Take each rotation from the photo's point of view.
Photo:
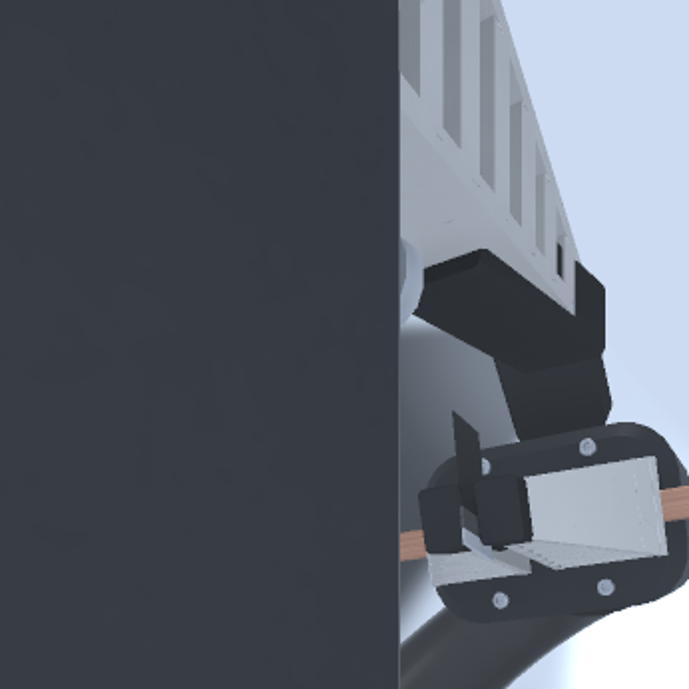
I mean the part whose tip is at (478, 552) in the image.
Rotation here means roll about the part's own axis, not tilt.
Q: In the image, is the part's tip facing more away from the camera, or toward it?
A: Toward

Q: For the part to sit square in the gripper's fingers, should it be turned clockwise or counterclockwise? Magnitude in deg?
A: Clockwise, 14°
